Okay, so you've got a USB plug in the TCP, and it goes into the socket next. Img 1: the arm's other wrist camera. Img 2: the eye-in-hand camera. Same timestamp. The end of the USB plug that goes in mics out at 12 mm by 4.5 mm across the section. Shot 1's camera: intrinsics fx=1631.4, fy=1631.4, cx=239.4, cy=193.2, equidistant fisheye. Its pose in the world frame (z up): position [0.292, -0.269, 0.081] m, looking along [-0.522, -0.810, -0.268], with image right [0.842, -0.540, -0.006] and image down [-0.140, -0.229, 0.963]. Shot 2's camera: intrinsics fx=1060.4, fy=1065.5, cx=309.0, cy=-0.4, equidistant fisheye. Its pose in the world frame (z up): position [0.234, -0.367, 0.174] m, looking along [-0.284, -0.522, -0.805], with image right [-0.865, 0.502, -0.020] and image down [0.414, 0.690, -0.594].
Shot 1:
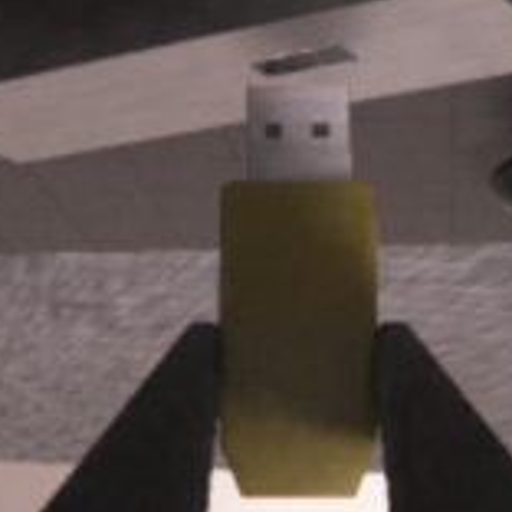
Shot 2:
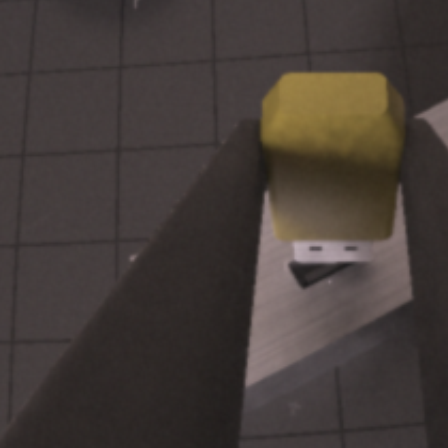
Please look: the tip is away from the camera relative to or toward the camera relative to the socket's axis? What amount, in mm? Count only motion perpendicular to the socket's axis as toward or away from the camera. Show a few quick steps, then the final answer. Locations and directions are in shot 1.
Shot 1: tip at [297, 90], socket at [302, 61]
Shot 2: tip at [333, 249], socket at [329, 259]
Let g be the gap along the axis, d the offset away from shot 1's camera, and s the offset to the right in shot 1
s ≈ -0.7 mm
In shot 1 it looks 3.3 mm out along the axis: 0.94 g + 0.35 d = 3.3
In shot 2 it looks 1.5 mm out along the axis: 0.38 g + 0.92 d + 0.01 s = 1.5
Solving: g = 3.4 mm, d = 0.2 mm
=> 0.2 mm away
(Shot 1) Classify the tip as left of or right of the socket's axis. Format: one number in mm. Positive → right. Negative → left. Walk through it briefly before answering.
Tip at [297, 90], socket at [302, 61]
Gap along the axis ≈ 3.5 mm
Pushed straight in, it lands at [297, 62]
Its miss has a component of 5.6 px left
Scale that way ≈ 8.52 px/mm
Offset = 5.6 / 8.52 = 0.7 mm
=> -0.7
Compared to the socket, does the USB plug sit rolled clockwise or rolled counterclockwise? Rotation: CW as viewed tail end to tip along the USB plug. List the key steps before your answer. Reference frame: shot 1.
Across its tip, its midline runs from [246, 90] to [348, 90]
Matched to the socket, that would run from [253, 98] to [342, 81]
So it's rolled about 29° clockwise
=> Clockwise
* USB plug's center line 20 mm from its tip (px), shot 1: [298, 257]
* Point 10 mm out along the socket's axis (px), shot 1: [303, 143]
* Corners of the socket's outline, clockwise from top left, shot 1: [244, 64], [340, 45], [361, 59], [267, 77]
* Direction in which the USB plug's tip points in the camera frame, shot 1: [0.01, -0.96, 0.27]
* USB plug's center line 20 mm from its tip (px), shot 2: [333, 194]
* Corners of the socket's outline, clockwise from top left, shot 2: [286, 264], [355, 228], [371, 254], [302, 290]
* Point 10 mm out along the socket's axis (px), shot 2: [329, 234]
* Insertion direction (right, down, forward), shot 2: [0.02, 0.59, 0.80]
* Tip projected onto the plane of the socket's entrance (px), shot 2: [333, 257]
